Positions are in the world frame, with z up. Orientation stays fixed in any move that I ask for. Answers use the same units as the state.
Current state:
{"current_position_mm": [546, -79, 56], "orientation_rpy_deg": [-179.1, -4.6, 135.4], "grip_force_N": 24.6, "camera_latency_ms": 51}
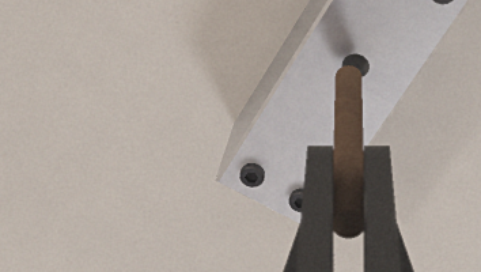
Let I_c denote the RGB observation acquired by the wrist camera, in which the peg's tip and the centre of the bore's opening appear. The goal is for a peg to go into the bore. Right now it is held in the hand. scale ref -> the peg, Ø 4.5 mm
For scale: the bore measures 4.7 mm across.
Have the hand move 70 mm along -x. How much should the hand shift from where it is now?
[-70, 0, 0]
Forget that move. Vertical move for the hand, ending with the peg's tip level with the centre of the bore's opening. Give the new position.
[546, -79, 52]
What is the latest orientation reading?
[-179.1, -4.6, 135.4]
